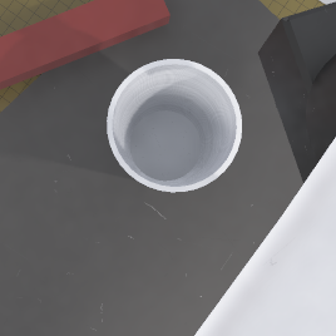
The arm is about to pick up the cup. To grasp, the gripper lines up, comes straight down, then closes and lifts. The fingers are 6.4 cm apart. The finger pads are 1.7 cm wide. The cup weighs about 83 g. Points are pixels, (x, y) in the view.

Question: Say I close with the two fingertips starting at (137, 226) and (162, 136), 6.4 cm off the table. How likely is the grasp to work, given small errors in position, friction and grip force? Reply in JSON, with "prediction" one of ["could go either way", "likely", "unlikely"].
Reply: {"prediction": "likely"}
